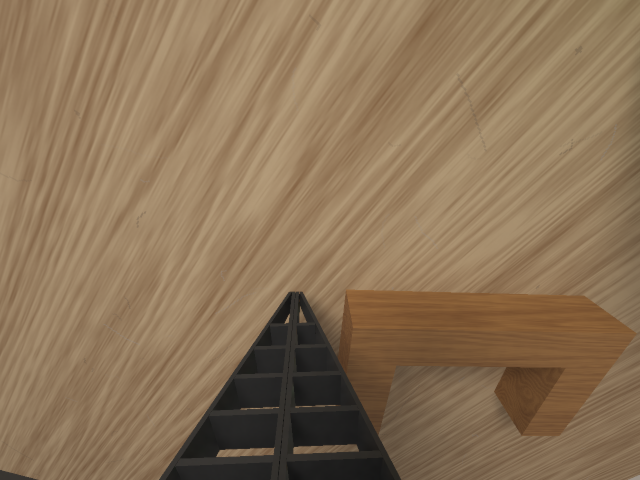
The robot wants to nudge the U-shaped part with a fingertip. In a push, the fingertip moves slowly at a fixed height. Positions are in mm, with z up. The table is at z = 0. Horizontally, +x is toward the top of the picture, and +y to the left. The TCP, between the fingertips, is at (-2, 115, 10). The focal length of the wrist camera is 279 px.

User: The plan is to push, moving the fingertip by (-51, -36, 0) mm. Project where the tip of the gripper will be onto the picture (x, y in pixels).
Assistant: (361, 368)

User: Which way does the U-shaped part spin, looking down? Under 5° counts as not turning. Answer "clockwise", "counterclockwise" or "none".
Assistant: counterclockwise
